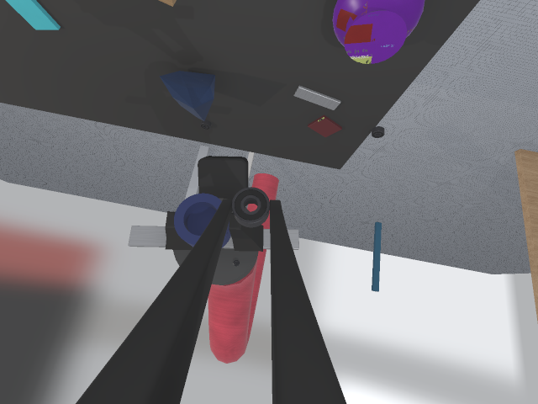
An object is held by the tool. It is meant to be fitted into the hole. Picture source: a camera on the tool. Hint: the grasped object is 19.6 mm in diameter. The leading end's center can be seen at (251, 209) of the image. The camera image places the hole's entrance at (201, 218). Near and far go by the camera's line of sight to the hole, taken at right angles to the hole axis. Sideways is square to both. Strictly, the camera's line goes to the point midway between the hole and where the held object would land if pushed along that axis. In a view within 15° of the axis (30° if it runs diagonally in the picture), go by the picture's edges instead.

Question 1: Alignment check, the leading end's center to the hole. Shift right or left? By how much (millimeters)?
Left, 27.5 mm
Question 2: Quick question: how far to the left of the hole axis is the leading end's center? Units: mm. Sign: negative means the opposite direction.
-27.5
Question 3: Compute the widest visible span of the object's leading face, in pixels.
36 px
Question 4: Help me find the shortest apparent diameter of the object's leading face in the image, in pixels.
34 px
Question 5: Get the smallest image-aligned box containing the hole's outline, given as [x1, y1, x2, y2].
[183, 201, 218, 235]
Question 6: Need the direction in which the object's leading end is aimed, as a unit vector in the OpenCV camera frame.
[-0.02, 0.33, 0.94]
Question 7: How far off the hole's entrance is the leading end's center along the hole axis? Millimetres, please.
10.7 mm
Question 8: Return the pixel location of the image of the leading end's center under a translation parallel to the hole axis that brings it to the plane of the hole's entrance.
(251, 215)
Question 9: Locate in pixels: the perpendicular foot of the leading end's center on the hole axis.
(197, 213)
